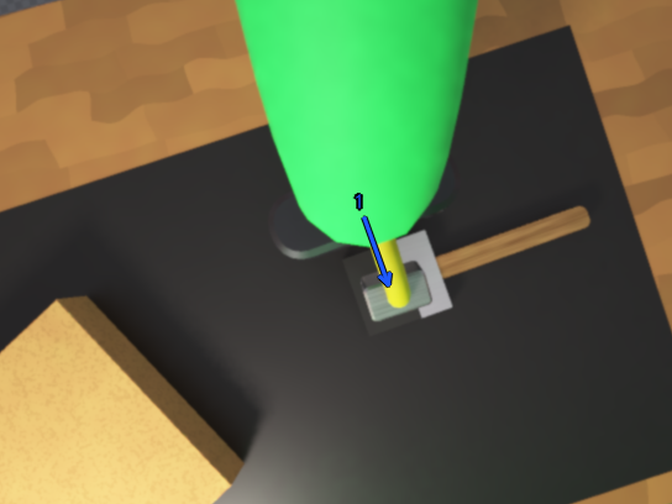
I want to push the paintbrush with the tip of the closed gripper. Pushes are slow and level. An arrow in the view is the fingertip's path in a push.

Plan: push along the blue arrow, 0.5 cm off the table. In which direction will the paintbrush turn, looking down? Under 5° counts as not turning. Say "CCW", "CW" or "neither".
CCW
